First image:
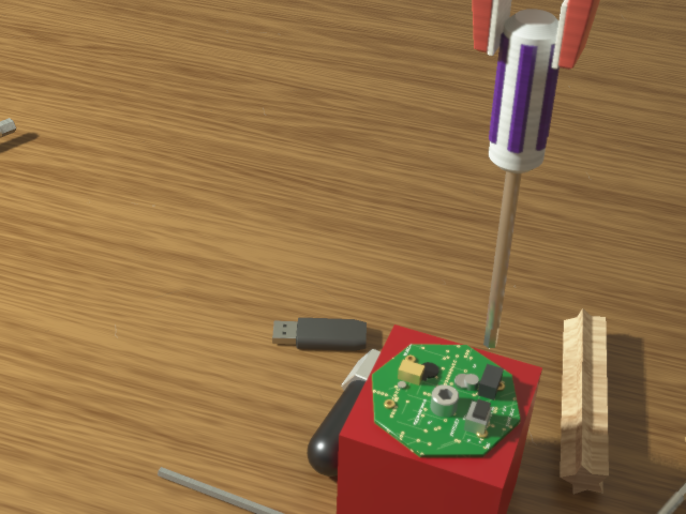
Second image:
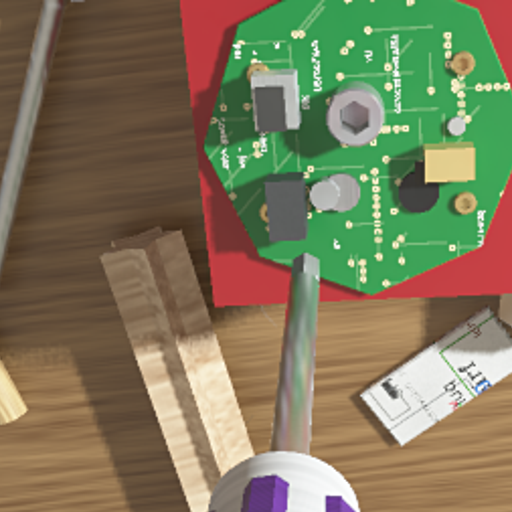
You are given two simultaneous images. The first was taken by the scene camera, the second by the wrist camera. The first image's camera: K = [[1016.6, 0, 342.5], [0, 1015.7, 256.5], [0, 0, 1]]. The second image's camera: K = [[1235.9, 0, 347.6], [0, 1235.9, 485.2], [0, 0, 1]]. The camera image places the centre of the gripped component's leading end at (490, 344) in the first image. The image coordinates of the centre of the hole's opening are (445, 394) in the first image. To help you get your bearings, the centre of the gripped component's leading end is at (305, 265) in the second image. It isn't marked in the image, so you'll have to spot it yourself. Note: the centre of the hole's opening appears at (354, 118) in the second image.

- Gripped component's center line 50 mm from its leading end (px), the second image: (294, 390)
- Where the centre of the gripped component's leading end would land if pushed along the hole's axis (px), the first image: (487, 358)
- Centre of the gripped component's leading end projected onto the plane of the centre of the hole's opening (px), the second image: (308, 252)
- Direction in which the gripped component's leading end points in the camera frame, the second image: [0.00, -0.51, 0.86]
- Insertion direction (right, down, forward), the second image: [0.04, -0.46, 0.89]
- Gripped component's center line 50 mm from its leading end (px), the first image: (504, 239)

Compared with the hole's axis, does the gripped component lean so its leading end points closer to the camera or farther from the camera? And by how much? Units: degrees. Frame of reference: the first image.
Closer, 4 degrees
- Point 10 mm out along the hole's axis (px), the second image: (352, 129)

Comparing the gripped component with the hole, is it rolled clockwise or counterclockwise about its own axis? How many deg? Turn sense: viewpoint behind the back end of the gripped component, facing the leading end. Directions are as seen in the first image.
Clockwise, 2 degrees

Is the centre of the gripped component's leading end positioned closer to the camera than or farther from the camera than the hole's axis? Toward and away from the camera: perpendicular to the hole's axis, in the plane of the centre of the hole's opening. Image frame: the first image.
Farther
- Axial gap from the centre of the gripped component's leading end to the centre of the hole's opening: 7.7 mm
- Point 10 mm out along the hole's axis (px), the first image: (448, 376)

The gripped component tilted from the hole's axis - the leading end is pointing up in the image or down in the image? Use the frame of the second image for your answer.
Up
